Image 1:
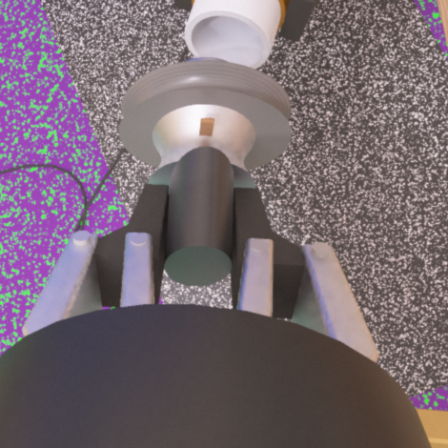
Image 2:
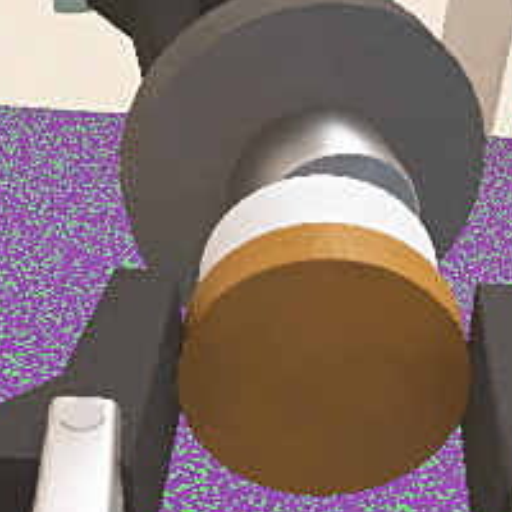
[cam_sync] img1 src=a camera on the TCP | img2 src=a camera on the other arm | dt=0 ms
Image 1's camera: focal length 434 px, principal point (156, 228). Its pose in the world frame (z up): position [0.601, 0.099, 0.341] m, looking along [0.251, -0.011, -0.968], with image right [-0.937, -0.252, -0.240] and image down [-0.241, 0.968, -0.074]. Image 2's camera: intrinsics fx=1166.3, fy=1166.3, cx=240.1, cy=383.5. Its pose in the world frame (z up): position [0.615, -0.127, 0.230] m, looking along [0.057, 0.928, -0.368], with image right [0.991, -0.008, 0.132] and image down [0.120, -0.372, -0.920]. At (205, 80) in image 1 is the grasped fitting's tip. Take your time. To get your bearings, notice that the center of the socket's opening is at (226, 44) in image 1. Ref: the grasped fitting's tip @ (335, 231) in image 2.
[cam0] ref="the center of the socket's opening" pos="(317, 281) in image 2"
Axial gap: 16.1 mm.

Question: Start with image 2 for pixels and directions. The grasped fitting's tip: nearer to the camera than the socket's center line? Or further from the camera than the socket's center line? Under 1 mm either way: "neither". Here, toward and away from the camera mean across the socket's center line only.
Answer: further

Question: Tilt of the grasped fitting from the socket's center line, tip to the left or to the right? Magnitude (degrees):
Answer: right, 13°

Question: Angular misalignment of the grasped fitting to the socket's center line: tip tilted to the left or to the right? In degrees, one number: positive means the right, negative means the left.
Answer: 13

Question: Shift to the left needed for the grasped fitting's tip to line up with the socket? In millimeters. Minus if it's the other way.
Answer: 2.9

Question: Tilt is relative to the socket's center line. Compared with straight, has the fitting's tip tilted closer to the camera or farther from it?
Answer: Farther from the camera.

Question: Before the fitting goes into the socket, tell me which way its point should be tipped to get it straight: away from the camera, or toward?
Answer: Toward
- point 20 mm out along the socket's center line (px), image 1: (211, 90)
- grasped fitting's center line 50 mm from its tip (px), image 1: (199, 211)
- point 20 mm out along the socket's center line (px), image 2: (314, 212)
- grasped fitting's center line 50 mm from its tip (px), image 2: (260, 94)
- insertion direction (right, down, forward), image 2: [-0.03, 0.59, -0.81]
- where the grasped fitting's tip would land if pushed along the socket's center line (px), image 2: (339, 288)
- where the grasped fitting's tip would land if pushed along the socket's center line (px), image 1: (218, 44)
